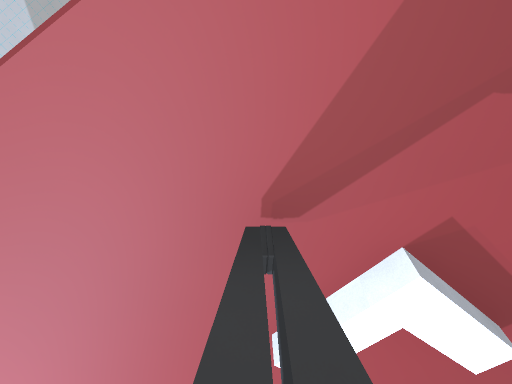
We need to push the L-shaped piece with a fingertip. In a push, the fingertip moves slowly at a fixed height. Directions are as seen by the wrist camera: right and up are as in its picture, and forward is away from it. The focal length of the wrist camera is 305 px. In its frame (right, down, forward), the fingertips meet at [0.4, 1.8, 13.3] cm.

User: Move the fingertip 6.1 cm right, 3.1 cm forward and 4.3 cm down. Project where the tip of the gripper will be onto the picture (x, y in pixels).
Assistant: [377, 306]

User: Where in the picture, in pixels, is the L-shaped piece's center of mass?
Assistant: [399, 323]

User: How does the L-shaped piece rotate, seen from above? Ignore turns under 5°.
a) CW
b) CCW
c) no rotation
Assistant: c

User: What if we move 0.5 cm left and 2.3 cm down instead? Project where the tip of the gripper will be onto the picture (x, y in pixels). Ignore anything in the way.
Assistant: [253, 286]

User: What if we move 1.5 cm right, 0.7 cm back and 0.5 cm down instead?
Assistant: [301, 247]

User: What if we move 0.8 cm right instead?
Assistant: [283, 233]
